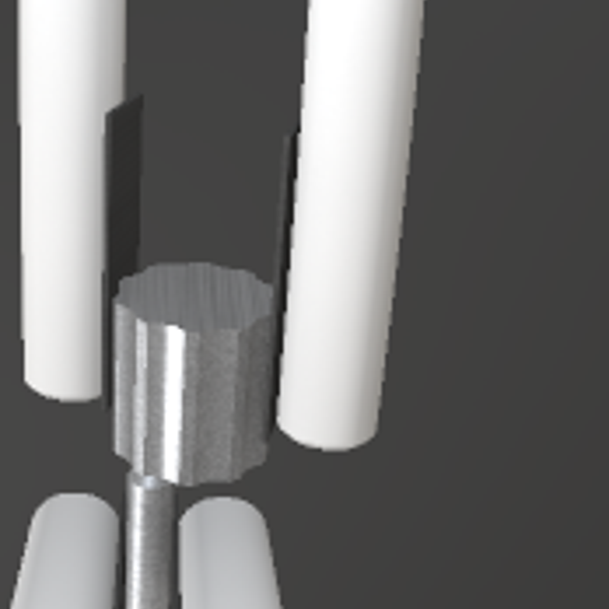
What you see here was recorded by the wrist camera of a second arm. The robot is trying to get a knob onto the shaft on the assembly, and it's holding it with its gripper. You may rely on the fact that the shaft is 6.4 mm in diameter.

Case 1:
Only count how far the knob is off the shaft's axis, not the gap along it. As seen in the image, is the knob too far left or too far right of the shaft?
Too far right
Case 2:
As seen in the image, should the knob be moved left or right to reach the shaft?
Left
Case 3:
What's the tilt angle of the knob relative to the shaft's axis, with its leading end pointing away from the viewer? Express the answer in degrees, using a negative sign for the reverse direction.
1
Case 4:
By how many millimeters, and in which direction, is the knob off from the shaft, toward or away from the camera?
1 mm toward the camera
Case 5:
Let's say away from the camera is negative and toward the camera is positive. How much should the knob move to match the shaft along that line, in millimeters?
-1 mm
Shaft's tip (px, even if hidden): [151, 466]
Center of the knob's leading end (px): [190, 442]
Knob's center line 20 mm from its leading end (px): [197, 306]
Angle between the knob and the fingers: 1°
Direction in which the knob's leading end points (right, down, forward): [-0.03, 0.85, 0.53]
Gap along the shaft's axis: 5 mm
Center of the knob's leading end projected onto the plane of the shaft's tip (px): [189, 473]
